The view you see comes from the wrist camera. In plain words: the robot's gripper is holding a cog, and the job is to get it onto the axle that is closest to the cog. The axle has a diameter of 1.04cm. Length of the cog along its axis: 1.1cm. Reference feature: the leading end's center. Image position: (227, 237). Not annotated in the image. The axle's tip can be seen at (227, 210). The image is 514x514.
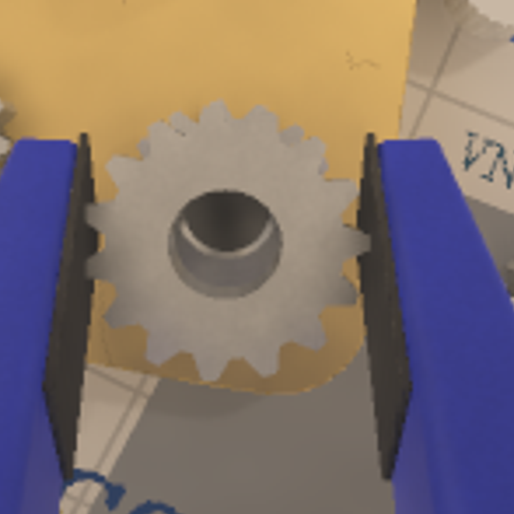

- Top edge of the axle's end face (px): (227, 169)
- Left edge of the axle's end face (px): (184, 210)
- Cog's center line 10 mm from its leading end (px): (225, 244)
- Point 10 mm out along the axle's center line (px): (227, 213)
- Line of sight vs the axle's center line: 1°
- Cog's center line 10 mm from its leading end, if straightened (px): (227, 242)
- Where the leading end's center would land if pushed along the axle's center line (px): (227, 237)
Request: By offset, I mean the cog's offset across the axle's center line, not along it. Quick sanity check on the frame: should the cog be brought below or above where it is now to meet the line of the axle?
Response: Above
